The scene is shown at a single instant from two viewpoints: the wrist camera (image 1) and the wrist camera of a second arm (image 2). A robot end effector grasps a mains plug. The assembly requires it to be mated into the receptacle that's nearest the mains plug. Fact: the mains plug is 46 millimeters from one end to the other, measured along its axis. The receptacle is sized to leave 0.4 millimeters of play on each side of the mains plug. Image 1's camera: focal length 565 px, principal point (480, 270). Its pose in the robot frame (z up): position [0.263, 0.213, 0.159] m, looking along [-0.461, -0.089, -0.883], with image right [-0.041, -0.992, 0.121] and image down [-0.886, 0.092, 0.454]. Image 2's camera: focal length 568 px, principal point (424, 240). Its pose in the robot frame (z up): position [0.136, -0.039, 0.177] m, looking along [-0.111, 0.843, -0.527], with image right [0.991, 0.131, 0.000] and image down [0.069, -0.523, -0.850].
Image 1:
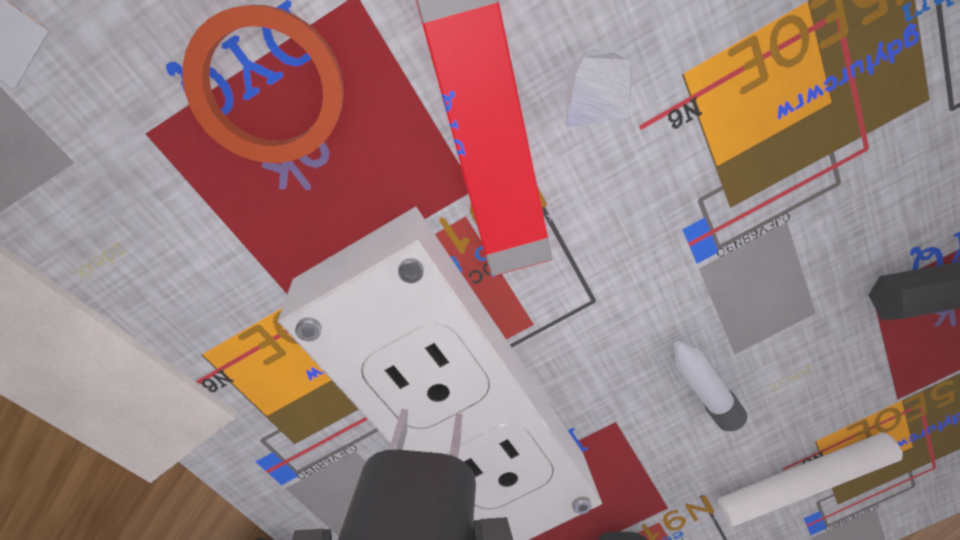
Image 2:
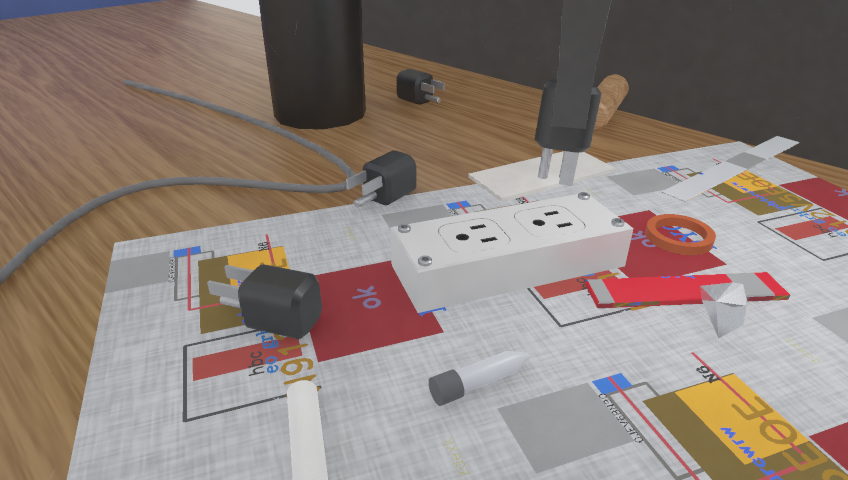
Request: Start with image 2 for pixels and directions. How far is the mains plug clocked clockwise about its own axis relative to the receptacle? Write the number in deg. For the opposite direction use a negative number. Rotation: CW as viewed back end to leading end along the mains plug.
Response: 32.9
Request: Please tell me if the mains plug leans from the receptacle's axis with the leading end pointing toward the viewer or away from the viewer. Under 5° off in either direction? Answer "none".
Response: toward
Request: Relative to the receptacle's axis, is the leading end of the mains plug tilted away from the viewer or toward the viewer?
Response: toward
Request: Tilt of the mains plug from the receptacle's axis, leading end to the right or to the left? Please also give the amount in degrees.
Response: 3.2° left
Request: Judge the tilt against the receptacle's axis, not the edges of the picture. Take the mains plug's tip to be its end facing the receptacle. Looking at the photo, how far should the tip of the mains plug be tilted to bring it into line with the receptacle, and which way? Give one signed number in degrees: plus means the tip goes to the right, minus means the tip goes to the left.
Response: 3.2°
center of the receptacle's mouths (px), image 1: (427, 378)
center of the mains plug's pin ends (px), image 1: (431, 438)
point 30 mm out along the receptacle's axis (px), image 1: (432, 461)
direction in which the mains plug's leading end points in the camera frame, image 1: [0.06, -0.39, 0.92]
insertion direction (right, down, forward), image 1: [-0.12, -0.45, 0.88]
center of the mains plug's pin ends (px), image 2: (554, 179)
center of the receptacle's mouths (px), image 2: (549, 220)
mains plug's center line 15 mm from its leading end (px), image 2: (560, 149)
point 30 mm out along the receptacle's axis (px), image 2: (556, 166)
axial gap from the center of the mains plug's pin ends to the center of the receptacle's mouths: 22.8 mm
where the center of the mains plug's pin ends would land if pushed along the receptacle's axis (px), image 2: (549, 220)
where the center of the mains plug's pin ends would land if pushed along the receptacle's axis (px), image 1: (427, 378)
